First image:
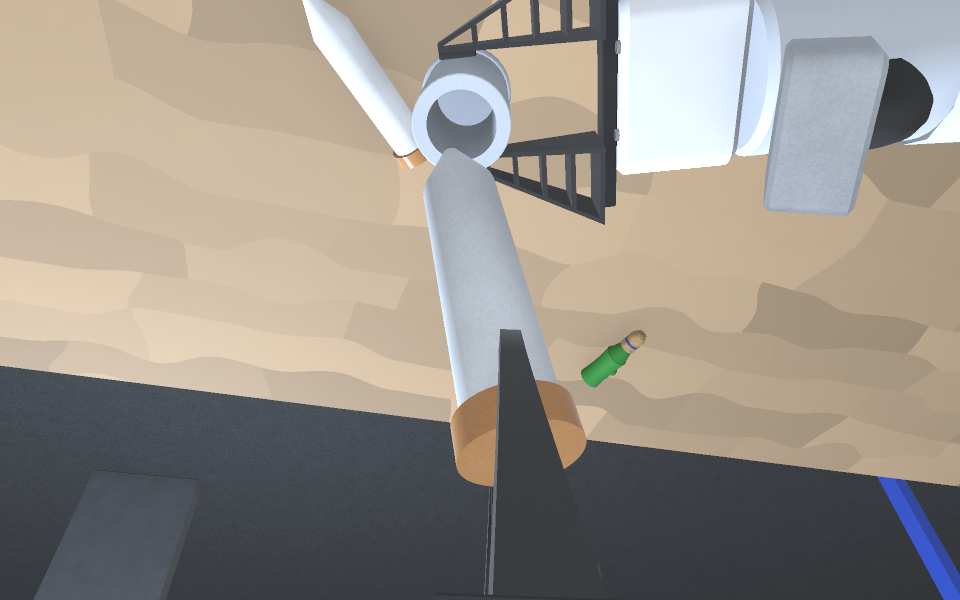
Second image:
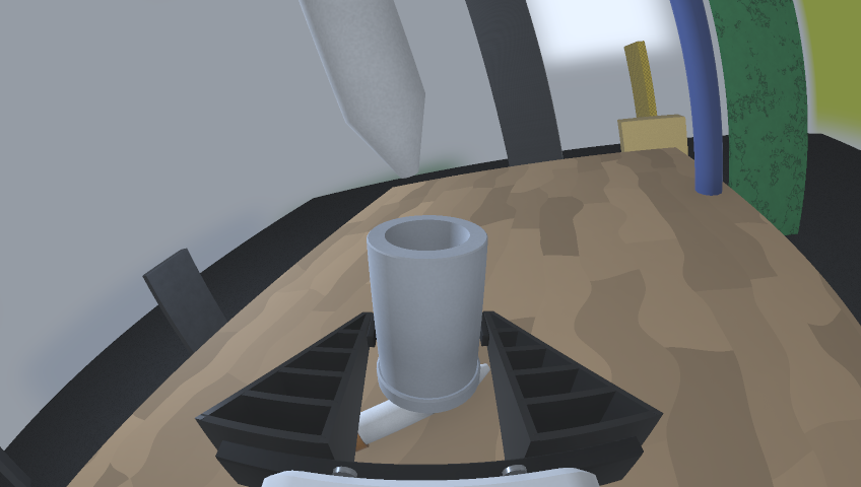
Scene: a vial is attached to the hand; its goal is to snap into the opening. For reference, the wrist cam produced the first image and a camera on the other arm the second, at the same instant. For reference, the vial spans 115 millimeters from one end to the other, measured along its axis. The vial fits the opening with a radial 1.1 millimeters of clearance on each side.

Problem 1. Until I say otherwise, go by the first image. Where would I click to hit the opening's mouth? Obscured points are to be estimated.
[461, 125]
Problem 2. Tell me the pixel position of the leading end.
[451, 155]
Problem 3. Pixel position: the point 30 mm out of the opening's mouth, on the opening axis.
[457, 149]
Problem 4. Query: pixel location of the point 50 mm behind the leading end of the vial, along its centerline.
[474, 252]
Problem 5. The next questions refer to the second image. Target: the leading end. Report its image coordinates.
[409, 173]
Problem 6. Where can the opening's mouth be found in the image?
[427, 233]
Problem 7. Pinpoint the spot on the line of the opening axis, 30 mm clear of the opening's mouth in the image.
[426, 132]
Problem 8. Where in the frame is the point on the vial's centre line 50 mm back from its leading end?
[350, 12]
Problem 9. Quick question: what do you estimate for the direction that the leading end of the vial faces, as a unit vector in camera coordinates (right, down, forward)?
[0.30, 0.81, 0.51]
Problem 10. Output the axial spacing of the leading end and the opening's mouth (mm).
18 mm
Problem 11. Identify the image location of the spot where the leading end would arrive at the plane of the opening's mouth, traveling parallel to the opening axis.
[410, 229]
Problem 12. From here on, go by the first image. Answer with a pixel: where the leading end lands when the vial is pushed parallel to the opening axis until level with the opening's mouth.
[453, 140]
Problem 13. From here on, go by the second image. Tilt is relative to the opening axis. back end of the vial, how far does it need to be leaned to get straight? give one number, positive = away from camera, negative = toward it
+8°
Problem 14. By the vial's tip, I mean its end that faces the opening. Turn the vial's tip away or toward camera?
toward
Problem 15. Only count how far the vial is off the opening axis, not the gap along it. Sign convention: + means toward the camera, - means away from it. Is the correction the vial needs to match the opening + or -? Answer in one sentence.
The correction is +.
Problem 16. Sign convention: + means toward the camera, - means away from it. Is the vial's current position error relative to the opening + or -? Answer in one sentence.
The error is -.
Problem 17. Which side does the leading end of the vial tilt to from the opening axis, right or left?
right
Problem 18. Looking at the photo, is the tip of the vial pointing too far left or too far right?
It's pointing too far right.
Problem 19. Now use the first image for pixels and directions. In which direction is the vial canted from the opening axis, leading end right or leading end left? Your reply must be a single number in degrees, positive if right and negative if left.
-13
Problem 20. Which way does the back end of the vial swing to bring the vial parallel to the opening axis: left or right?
left
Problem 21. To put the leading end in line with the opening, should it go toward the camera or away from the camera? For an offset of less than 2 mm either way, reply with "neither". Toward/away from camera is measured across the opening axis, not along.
toward
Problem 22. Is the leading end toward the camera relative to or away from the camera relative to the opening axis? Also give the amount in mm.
away, 6 mm
